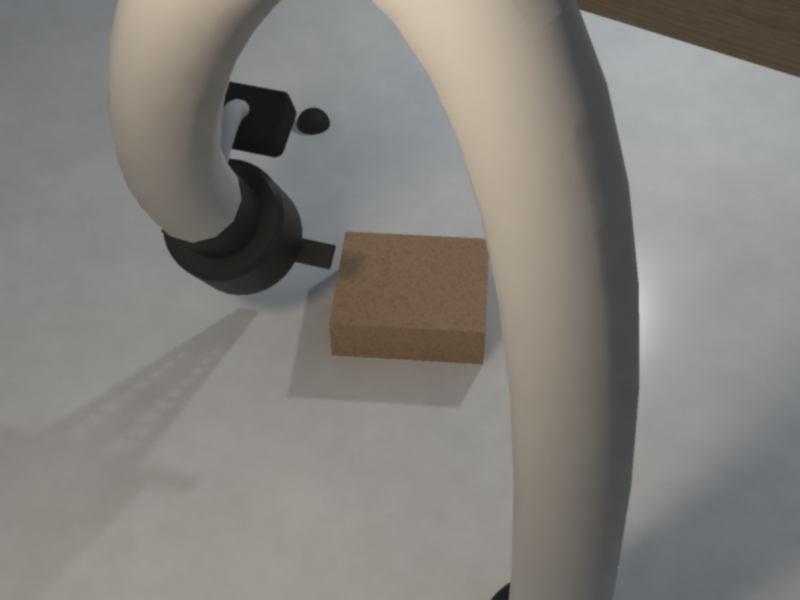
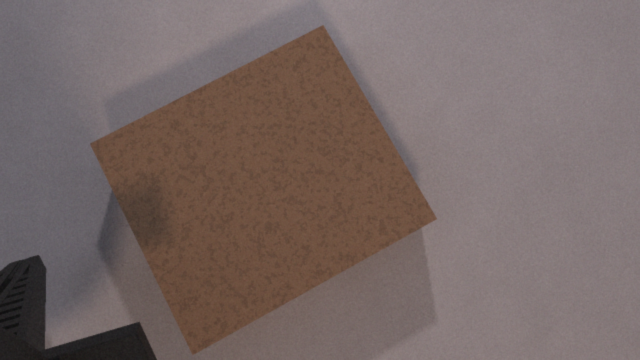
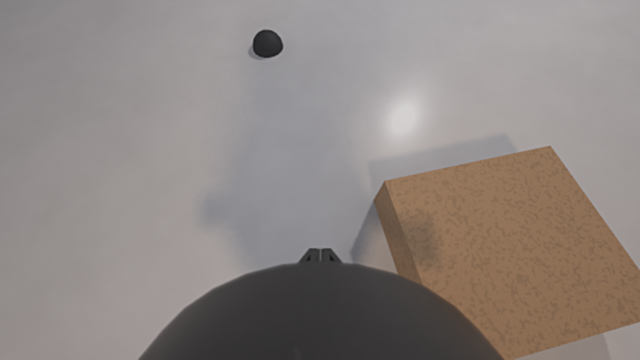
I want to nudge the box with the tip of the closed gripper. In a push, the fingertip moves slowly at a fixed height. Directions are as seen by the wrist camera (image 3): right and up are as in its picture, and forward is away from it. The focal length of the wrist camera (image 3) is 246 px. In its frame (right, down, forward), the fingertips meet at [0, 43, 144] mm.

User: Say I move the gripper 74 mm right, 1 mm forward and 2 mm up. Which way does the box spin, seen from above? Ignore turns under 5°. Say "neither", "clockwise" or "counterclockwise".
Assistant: neither
